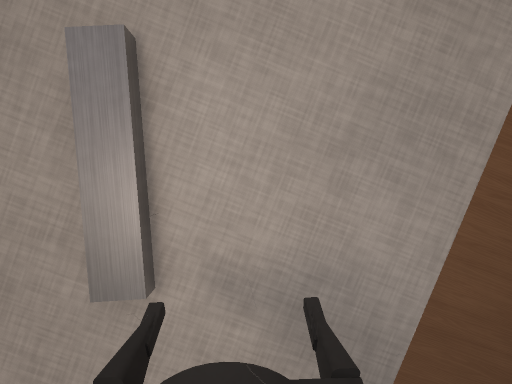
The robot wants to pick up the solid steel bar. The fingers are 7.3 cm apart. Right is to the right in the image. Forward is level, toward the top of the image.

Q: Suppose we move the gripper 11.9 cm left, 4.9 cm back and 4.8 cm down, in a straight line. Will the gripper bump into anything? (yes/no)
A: no

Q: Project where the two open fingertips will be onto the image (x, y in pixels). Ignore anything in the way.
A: (15, 345) and (121, 341)

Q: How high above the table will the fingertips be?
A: 1.6 cm

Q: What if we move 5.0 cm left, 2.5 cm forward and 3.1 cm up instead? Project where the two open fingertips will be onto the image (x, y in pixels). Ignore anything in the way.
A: (18, 283) and (198, 278)

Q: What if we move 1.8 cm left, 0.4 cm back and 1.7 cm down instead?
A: (143, 300) and (267, 296)
